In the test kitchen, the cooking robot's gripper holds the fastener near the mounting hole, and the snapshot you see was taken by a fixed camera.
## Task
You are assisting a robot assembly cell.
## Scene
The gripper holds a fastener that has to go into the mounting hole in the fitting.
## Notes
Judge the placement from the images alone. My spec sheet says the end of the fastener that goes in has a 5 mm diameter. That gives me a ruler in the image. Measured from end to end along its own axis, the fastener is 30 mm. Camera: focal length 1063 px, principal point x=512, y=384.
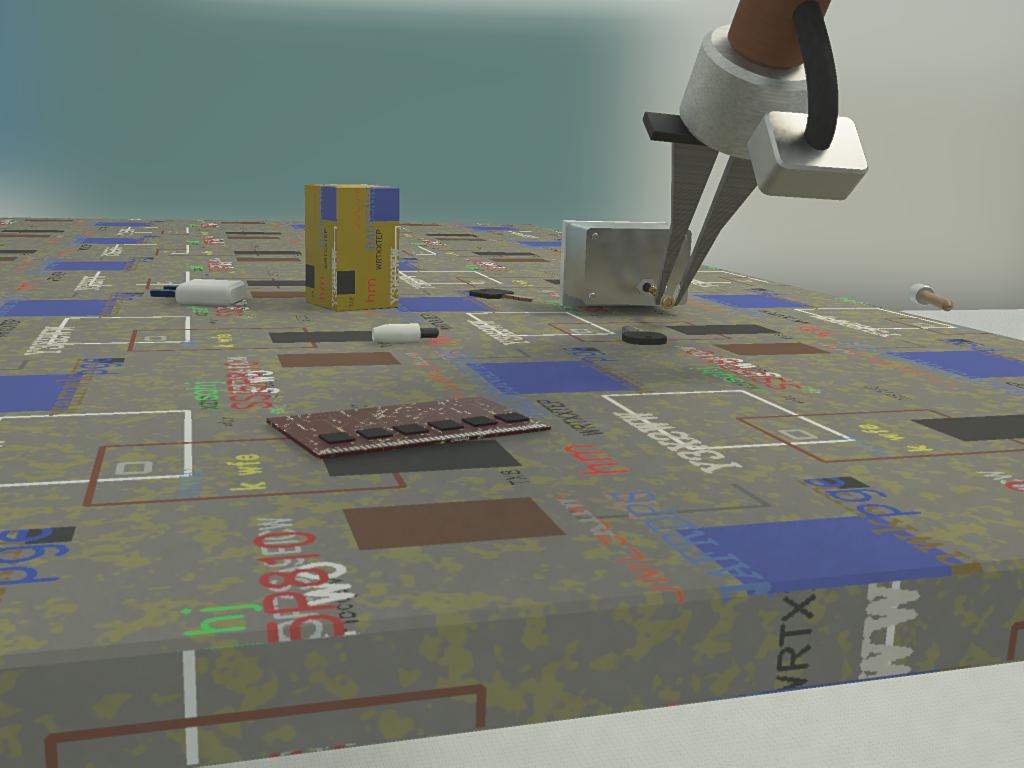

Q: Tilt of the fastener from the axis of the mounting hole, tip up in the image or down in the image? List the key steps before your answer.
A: Tip at x=652, y=289
30 mm back along its center line: x=668, y=303
If it were straight, that would be at x=669, y=295
The difference has a component of 7.0 px down in the image
At about 1.65 px/mm, that's 7.0 / 1.65 = 4.2 mm
Its back end leans asin(4.2 / 30) = 8° that way, so its tip points up in the image
So: up
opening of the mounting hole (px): x=647, y=287
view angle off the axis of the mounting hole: 21 degrees
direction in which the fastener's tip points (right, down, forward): [-0.21, -0.36, 0.91]
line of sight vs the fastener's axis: 25 degrees
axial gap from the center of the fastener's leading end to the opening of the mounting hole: 7.6 mm
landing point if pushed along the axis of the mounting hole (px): x=648, y=288
